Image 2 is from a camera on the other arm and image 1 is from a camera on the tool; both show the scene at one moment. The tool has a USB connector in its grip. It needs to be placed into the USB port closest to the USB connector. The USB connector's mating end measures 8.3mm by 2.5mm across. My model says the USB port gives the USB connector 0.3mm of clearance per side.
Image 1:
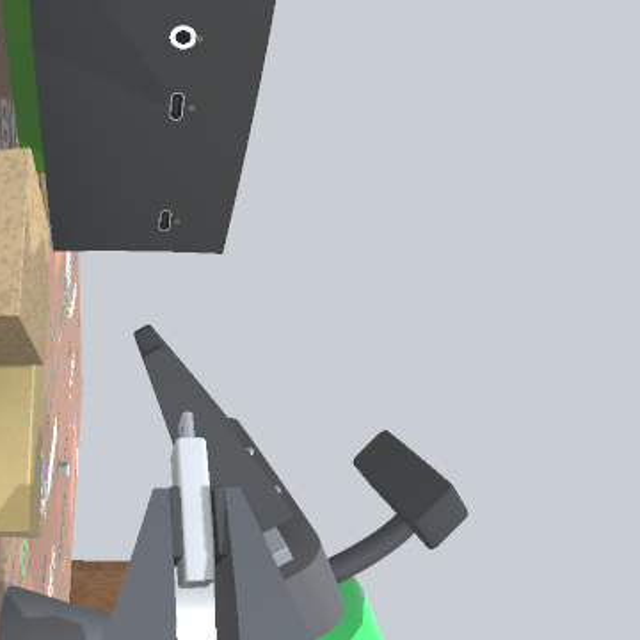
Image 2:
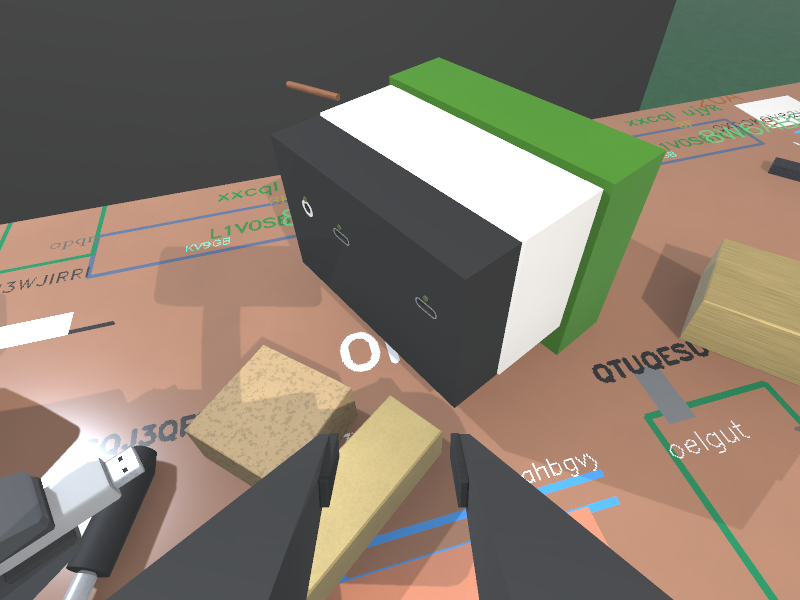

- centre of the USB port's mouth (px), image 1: (164, 220)
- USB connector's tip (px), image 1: (185, 419)
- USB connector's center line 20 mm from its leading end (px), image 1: (191, 502)
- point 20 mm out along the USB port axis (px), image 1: (169, 258)
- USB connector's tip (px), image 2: (138, 458)
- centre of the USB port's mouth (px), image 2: (425, 308)
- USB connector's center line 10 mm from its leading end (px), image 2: (97, 484)
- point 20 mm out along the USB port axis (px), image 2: (373, 342)
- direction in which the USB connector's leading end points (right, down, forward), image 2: [0.77, -0.49, 0.41]
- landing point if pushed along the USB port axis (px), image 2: (402, 292)
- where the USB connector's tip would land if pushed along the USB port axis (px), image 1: (161, 194)
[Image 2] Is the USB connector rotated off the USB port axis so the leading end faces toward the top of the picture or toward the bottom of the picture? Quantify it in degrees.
0.0°
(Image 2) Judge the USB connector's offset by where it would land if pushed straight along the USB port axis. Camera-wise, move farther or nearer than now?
Nearer
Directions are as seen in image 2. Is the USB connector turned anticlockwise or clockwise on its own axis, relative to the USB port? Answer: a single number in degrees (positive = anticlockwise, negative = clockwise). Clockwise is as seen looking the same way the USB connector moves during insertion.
0.0
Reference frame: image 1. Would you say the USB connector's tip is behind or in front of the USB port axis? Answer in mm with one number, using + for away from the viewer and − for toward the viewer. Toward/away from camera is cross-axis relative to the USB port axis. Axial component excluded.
-12
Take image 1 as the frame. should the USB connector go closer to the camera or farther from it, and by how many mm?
farther from the camera, 12 mm
